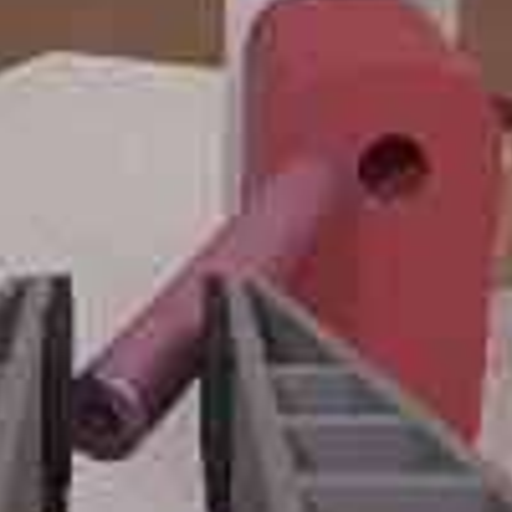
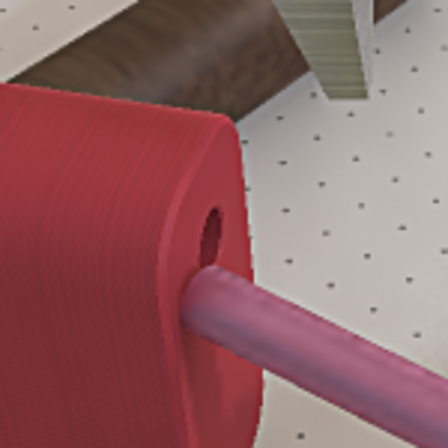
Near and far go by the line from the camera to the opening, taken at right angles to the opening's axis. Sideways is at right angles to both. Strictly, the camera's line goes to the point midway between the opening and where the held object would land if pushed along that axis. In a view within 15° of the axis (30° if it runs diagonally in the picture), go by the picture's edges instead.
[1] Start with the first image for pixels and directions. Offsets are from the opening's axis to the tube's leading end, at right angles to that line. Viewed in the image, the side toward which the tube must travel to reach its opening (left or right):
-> Right
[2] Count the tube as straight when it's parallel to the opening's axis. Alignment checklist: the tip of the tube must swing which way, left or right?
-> left
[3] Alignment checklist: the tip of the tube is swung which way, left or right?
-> right
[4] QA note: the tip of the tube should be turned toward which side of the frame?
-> Left
